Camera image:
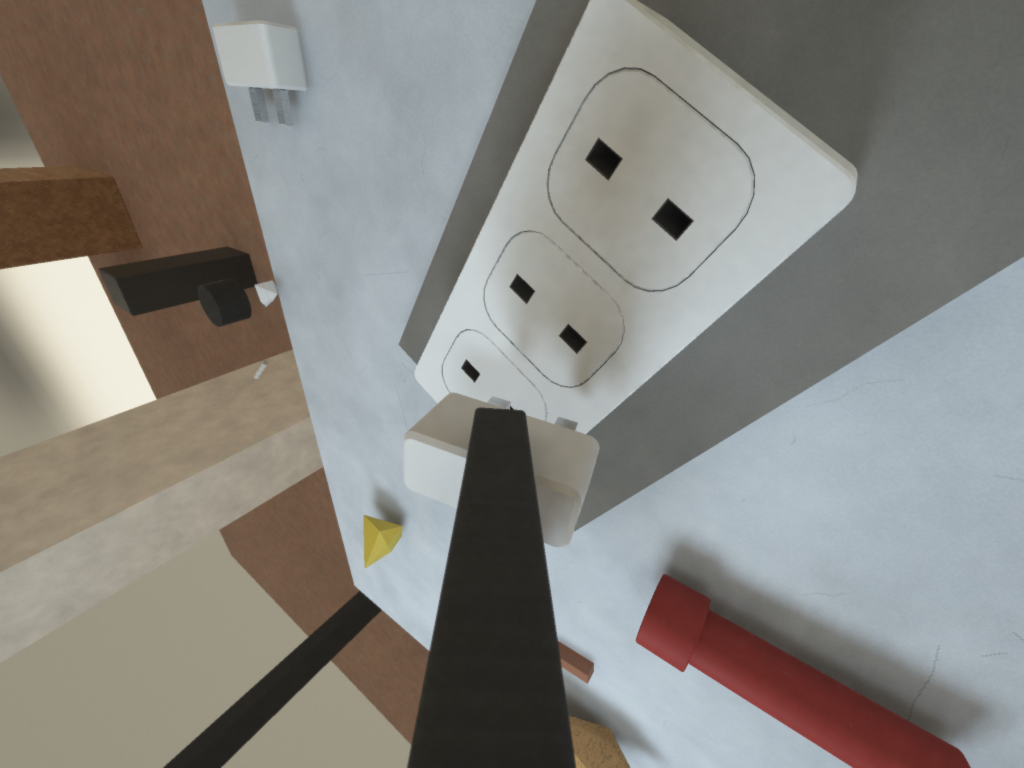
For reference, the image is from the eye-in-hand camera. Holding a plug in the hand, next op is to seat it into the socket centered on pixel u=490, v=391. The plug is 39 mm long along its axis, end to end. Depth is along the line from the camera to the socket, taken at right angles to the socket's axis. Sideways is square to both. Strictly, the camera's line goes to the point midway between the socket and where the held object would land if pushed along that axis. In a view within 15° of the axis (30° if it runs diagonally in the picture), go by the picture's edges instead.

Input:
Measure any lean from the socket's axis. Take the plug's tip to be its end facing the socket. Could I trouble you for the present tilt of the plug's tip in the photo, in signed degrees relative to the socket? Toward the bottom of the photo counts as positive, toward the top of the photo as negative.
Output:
-9°
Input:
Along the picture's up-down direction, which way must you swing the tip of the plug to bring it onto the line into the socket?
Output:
Downward
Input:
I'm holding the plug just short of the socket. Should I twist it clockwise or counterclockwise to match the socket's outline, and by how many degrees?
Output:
Clockwise, 27 degrees.
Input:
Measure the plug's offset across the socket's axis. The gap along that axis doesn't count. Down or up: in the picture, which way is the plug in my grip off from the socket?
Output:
down
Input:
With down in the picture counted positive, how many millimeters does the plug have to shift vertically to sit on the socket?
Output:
-14.7 mm
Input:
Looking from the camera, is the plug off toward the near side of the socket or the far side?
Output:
Near side
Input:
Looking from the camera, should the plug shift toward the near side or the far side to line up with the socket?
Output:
Far side
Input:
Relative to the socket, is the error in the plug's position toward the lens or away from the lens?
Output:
Toward the lens
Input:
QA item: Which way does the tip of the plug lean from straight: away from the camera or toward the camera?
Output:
The tip leans 12° away from the camera.
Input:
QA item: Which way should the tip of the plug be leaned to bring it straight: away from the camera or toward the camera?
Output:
The tip should be leaned 12° toward the camera.
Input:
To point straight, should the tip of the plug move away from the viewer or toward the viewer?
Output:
toward
